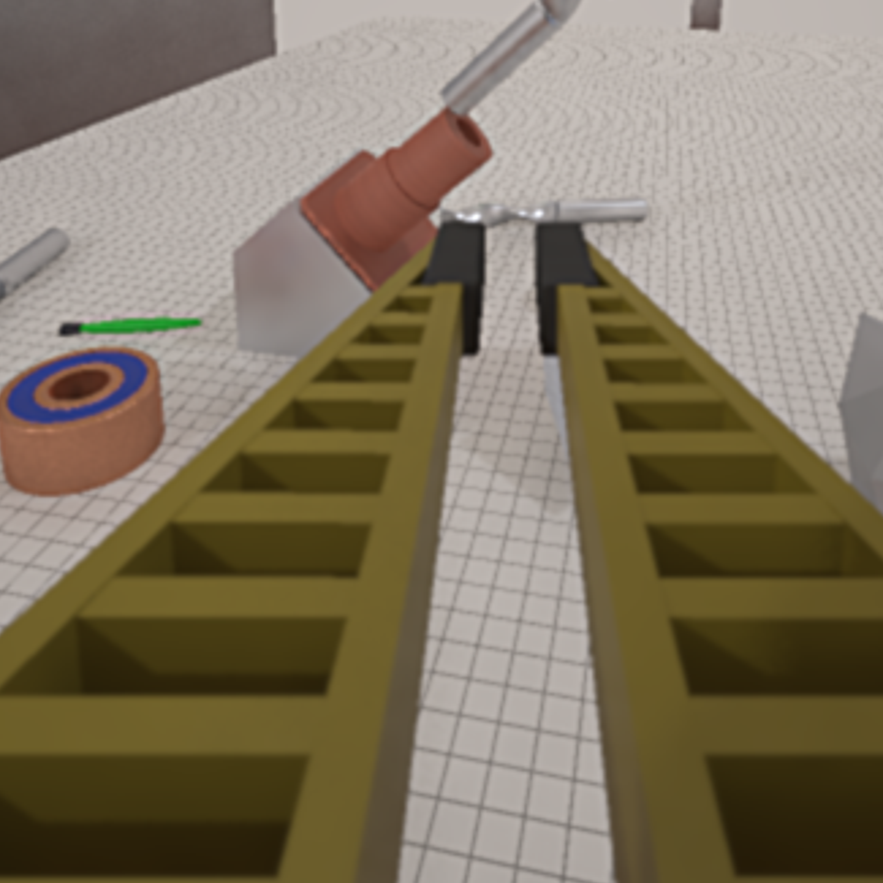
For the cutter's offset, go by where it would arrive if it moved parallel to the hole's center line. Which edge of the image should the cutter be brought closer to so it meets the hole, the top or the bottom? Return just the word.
bottom
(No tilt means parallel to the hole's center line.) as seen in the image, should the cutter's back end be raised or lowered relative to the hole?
it should be lowered.
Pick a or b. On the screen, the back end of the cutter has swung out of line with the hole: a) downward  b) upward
b
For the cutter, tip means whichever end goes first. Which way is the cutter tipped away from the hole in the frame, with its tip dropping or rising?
dropping
